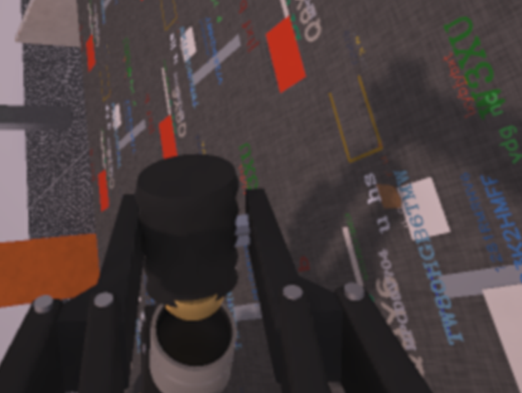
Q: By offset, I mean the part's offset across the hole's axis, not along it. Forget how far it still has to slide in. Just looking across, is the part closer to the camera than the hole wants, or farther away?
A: farther away
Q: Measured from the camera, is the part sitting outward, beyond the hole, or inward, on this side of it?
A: Outward
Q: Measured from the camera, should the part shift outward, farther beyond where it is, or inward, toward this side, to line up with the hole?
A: Inward
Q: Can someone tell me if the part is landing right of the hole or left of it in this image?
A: It's landing left of it.
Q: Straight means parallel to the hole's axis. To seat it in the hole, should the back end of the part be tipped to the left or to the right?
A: right
